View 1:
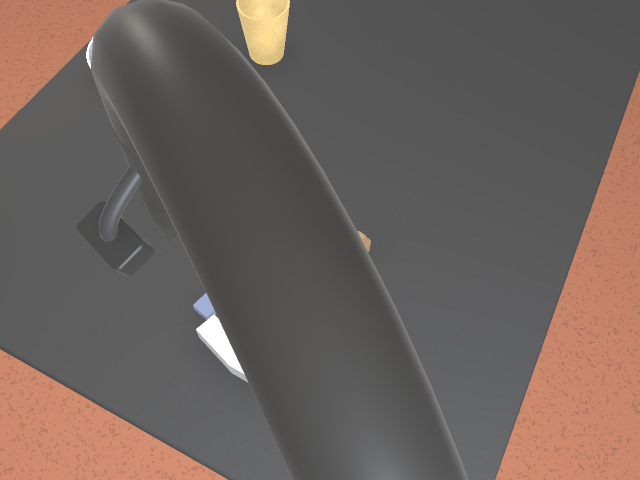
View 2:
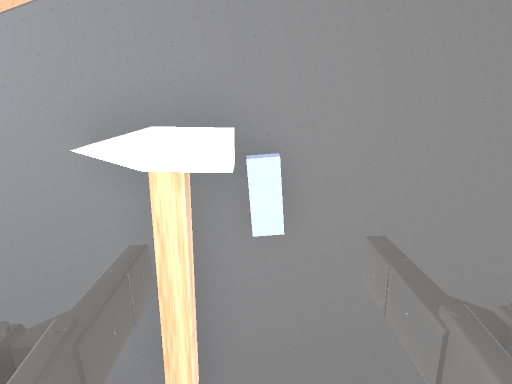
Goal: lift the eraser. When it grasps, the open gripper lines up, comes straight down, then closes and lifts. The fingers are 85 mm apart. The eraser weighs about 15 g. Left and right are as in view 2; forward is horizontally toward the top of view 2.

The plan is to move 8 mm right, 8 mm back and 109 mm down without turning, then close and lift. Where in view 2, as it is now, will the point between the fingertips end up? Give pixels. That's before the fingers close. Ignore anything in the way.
[265, 198]

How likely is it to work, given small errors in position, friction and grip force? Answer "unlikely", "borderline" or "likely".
borderline
